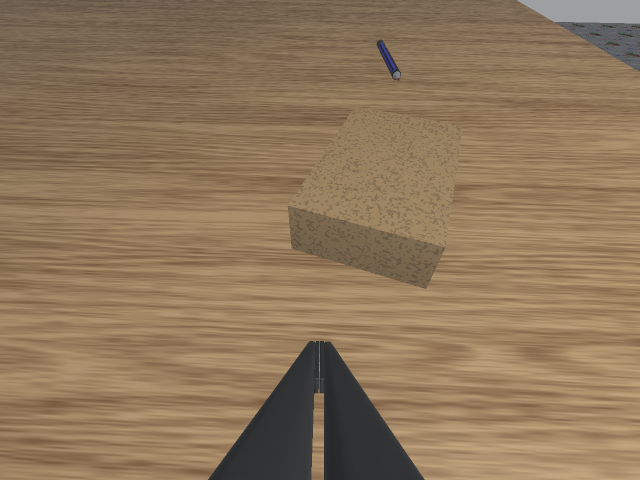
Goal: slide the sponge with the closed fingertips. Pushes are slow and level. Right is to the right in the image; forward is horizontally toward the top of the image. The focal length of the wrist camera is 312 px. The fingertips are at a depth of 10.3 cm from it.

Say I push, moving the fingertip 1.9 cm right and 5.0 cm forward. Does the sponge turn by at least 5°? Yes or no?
No
